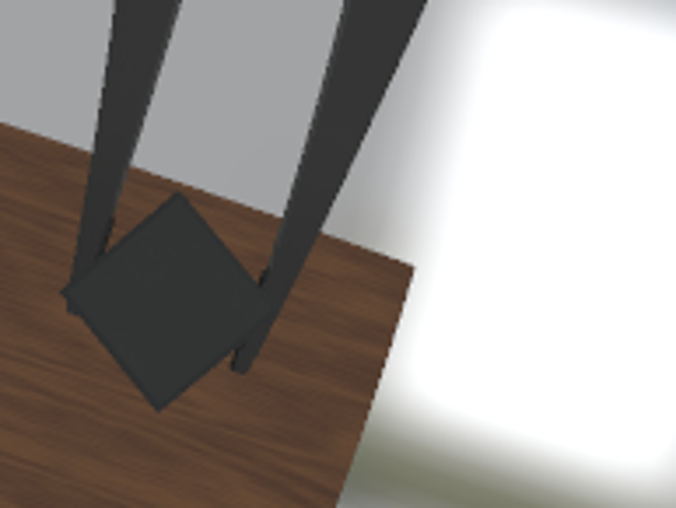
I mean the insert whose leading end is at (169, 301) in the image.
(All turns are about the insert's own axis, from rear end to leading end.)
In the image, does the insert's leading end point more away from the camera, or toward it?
Toward
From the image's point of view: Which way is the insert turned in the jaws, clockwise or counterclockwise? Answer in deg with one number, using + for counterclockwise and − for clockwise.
-31.2
